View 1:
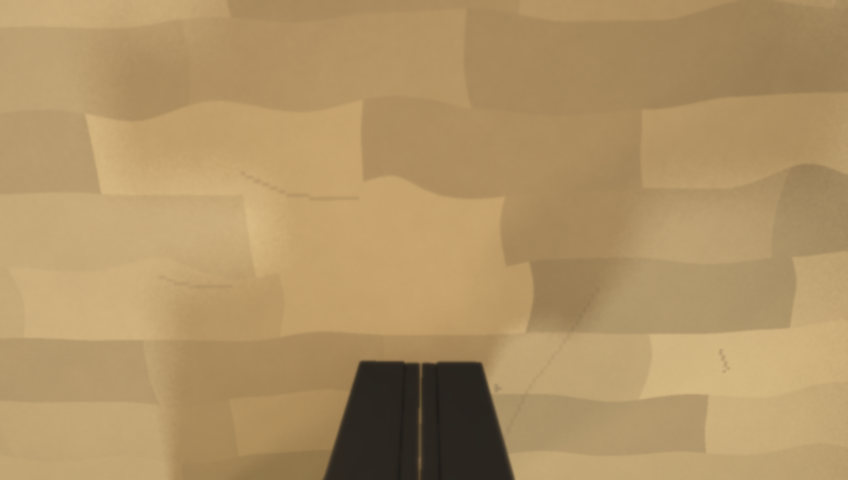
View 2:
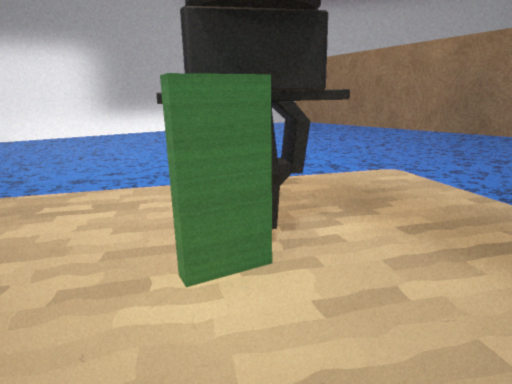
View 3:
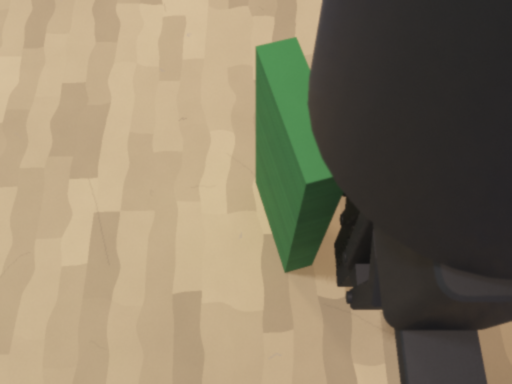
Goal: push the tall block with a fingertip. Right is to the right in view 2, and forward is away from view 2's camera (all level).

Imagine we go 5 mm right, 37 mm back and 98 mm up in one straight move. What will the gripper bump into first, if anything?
The tall block
